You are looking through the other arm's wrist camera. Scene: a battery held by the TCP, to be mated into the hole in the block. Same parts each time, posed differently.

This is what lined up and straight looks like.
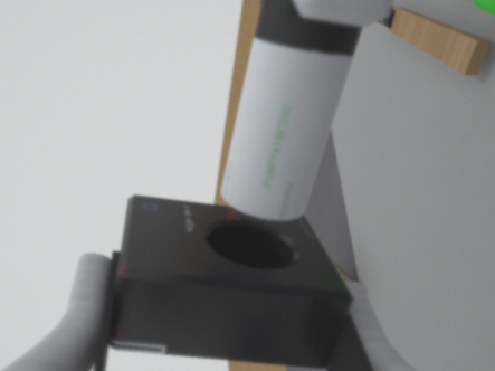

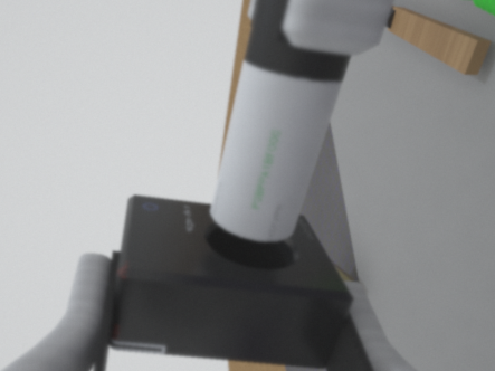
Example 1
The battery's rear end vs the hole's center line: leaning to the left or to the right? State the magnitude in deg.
Right, 1°

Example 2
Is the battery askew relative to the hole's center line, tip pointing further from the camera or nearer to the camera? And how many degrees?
Further, 1°

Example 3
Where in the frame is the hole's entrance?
(251, 242)

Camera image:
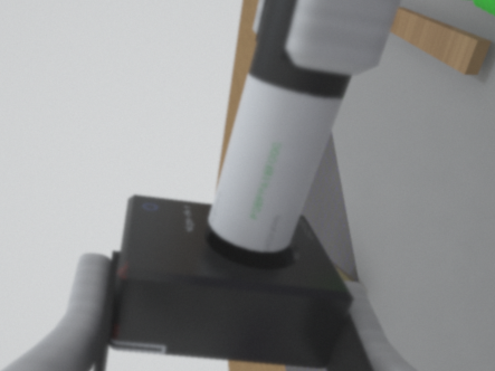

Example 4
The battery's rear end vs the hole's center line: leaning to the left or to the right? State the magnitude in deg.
Right, 3°

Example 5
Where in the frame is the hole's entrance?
(251, 242)
